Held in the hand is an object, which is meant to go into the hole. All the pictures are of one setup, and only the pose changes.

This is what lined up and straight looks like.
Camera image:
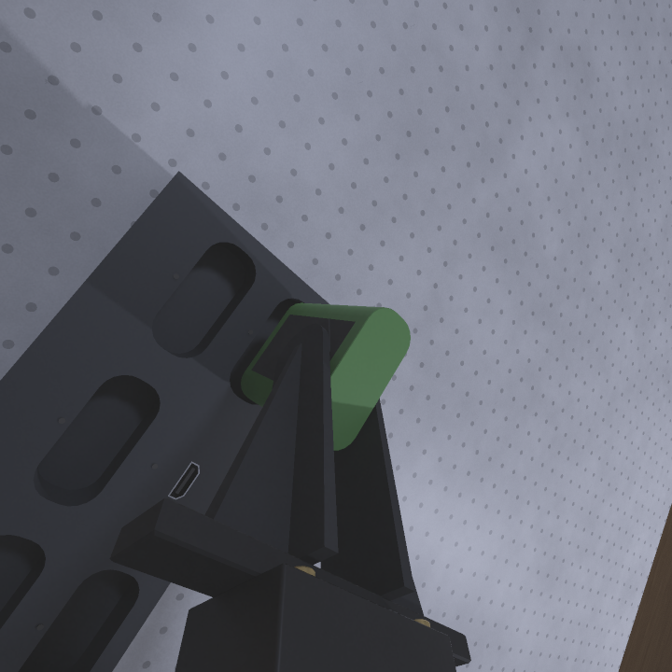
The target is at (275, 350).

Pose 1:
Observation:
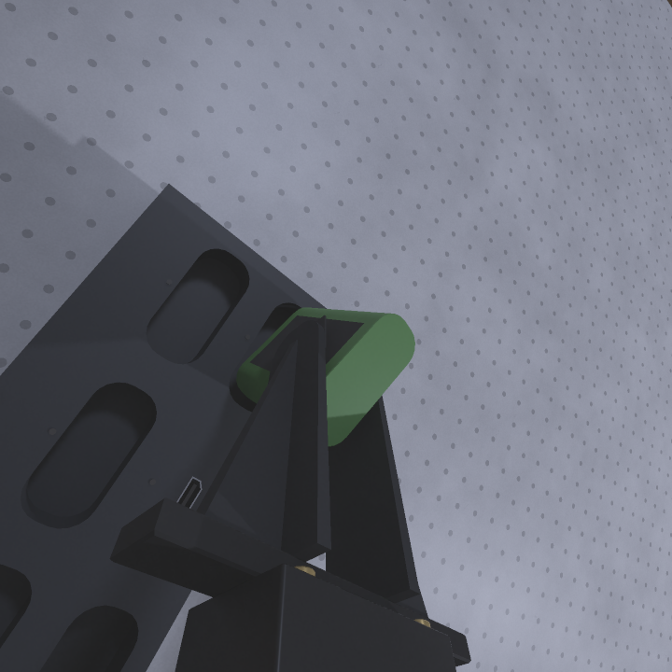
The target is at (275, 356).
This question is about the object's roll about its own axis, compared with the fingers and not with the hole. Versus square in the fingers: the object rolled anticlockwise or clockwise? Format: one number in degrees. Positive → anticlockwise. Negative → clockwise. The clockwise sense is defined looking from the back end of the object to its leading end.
-11
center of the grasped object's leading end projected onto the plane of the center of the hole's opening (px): (280, 354)

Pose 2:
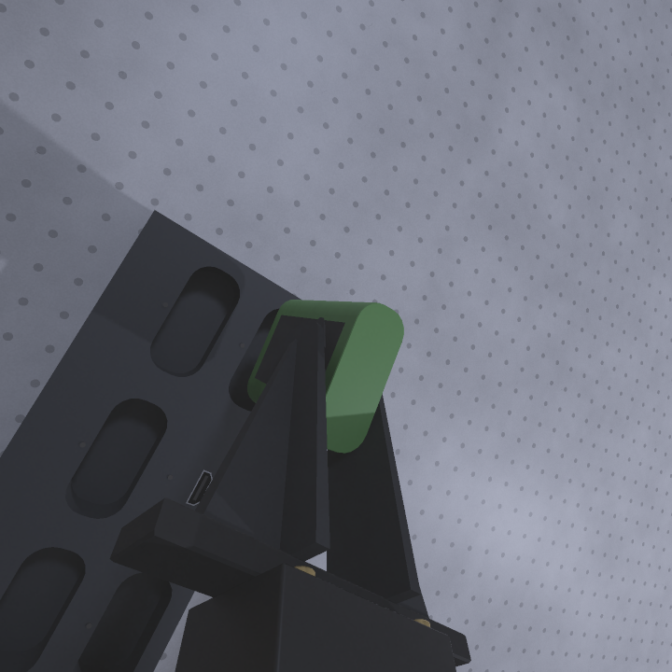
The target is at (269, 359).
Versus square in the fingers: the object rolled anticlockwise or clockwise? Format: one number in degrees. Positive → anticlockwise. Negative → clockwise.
+13
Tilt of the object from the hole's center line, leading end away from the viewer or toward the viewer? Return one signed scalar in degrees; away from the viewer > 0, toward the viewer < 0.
-7
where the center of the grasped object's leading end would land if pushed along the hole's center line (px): (270, 350)

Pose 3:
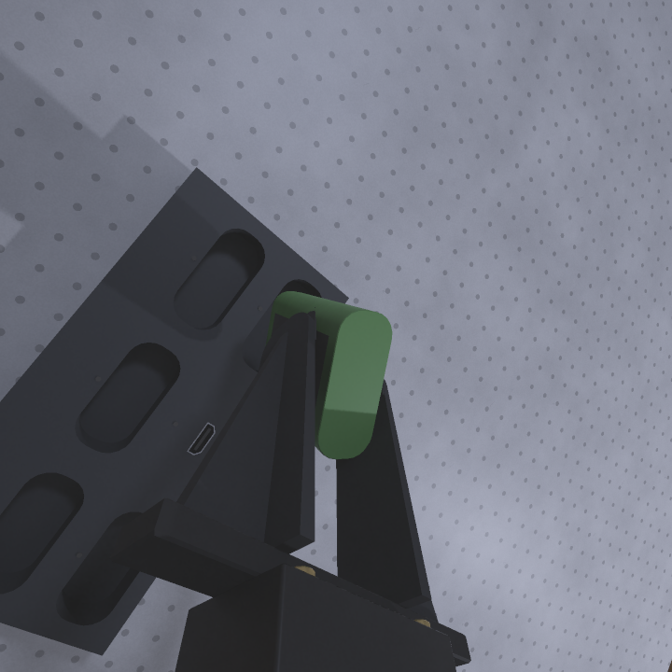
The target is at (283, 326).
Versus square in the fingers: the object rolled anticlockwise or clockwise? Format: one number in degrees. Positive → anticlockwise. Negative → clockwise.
+29
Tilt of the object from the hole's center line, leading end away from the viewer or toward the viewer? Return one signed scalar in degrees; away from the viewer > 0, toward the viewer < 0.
-4
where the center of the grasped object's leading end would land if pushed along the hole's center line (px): (270, 341)

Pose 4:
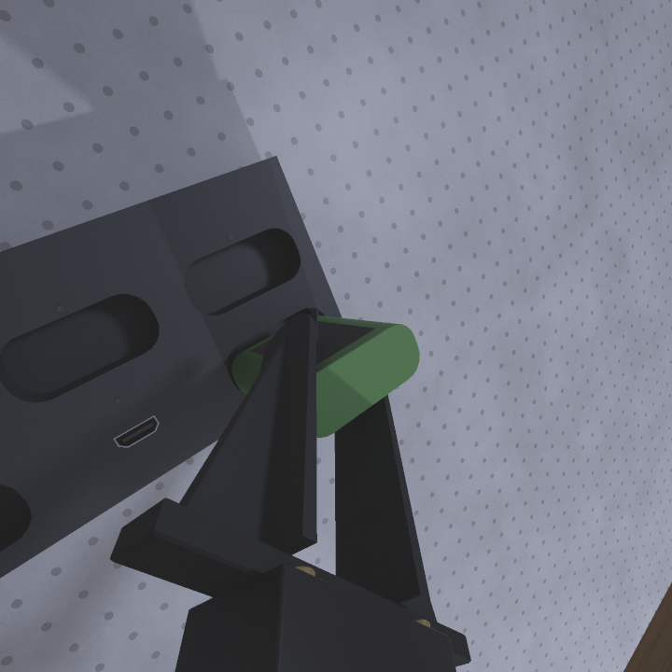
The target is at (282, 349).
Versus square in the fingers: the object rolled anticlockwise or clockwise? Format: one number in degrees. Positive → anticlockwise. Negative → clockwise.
-27
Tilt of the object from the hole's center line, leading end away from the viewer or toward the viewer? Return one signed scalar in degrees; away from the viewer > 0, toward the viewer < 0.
0
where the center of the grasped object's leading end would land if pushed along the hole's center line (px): (279, 352)

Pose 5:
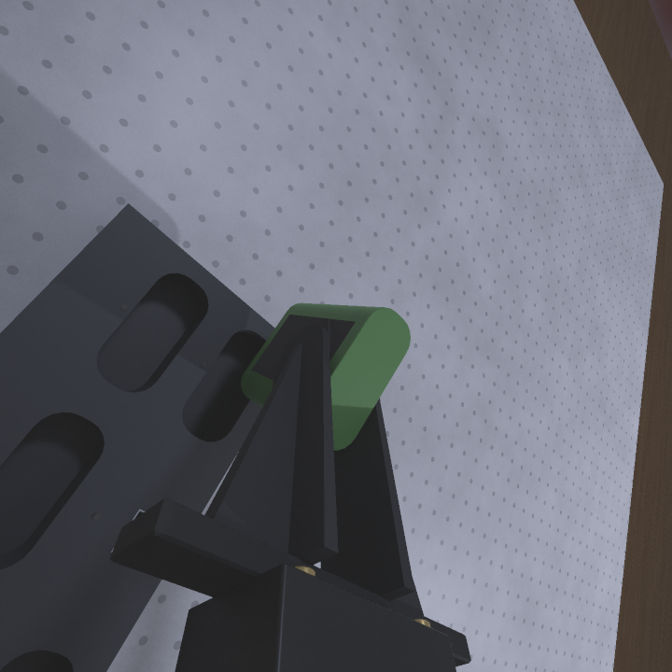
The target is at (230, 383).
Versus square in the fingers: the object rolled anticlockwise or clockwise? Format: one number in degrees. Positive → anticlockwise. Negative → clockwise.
0
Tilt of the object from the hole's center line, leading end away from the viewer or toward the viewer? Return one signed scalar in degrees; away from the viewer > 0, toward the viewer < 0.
+7
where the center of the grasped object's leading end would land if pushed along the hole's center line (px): (266, 354)

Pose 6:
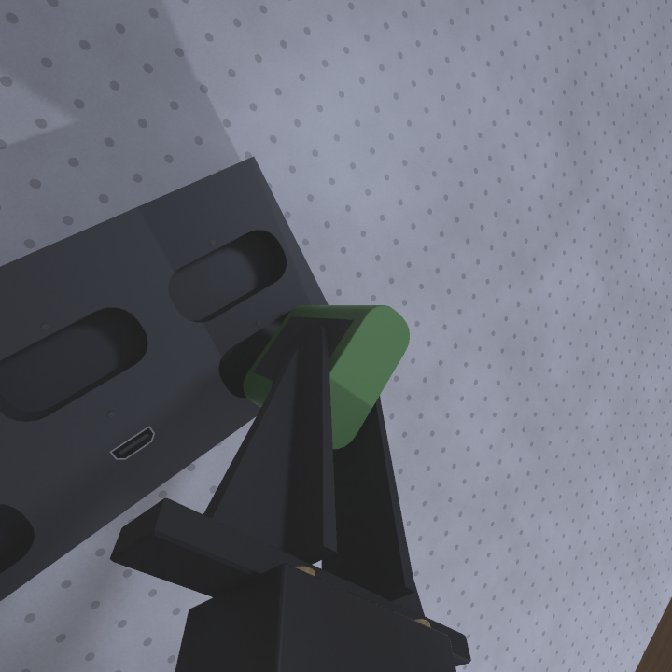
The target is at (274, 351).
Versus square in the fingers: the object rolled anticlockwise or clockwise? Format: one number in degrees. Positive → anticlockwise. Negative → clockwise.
0
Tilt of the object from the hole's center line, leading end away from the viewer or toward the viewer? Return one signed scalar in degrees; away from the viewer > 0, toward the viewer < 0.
+1
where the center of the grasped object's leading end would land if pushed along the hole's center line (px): (280, 354)

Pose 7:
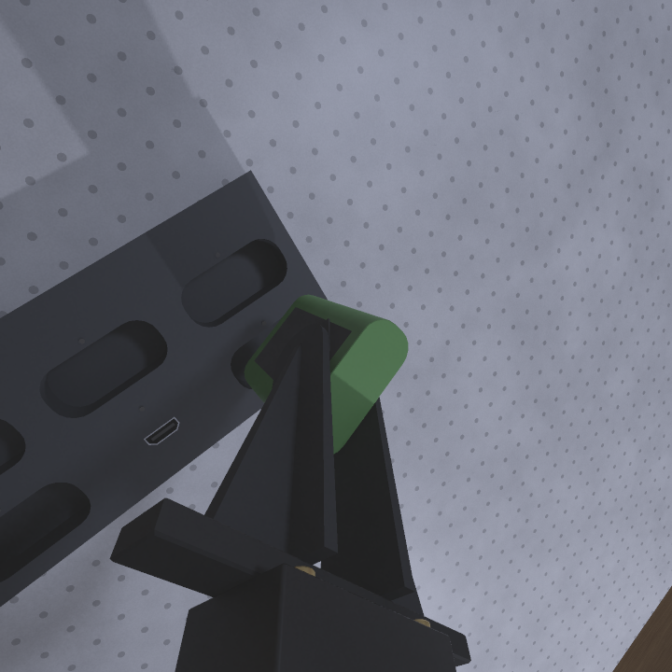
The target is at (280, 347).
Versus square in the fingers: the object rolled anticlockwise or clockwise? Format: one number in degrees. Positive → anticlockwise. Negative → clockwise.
0
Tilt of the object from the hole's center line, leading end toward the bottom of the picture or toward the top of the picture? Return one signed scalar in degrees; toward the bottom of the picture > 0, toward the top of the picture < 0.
-3
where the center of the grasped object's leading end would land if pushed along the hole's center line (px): (273, 334)
